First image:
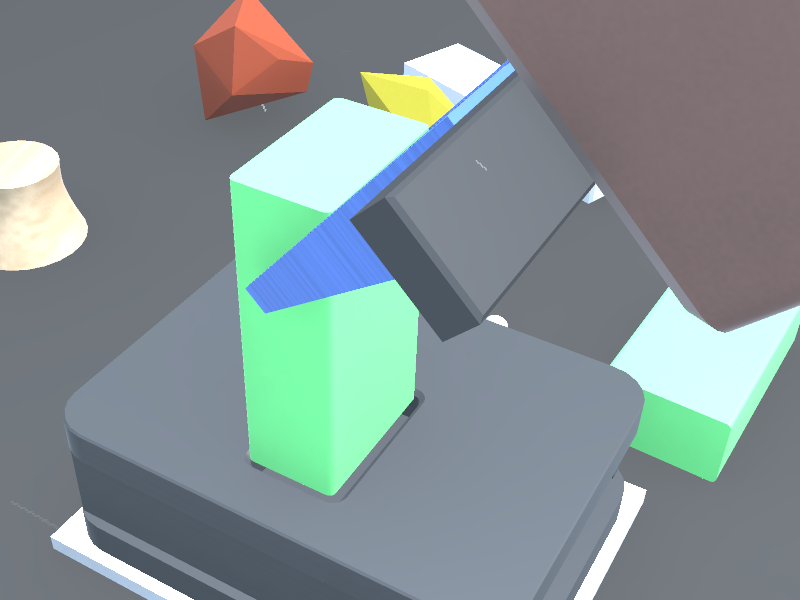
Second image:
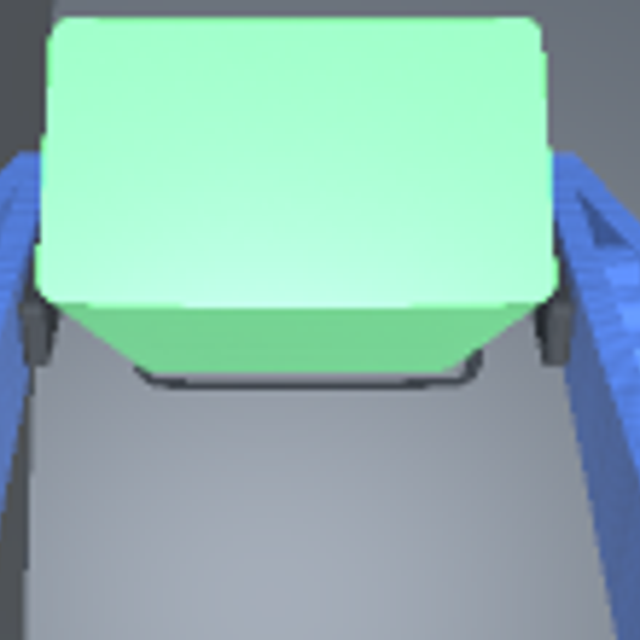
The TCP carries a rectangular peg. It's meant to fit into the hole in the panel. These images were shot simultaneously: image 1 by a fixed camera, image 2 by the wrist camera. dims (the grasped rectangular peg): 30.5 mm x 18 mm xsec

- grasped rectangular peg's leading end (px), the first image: (334,426)
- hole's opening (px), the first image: (337,426)
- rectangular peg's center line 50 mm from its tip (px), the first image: (333,201)
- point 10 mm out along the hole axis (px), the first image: (337,387)
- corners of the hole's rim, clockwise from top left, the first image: (338,361), (423,395), (336,502), (245,460)
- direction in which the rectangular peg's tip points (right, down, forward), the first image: [-0.03, 0.79, 0.62]
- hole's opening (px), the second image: (307,284)
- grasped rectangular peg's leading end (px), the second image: (296,283)
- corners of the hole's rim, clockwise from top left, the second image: (147,187), (467,187), (473,376), (141,377)
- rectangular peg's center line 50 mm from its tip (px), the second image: (296,190)
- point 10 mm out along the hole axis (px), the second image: (308,270)
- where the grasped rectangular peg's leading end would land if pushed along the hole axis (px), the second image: (296,284)
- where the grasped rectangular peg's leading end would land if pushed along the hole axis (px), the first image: (334,430)
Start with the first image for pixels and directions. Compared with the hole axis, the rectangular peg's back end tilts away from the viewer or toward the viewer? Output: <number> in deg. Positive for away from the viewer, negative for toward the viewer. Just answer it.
0
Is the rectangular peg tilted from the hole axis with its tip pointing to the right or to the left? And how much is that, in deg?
0°
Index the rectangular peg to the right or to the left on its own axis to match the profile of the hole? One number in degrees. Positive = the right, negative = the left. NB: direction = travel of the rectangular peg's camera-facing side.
0
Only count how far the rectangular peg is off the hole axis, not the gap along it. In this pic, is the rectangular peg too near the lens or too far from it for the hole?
Too near
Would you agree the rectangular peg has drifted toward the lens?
Yes
